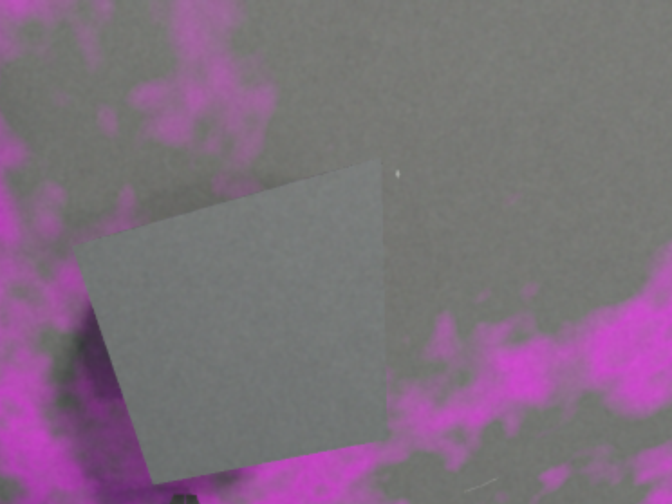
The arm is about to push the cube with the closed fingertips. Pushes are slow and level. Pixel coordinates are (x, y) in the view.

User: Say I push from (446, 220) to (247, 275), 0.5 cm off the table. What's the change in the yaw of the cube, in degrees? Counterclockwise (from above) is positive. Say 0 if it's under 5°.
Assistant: 20
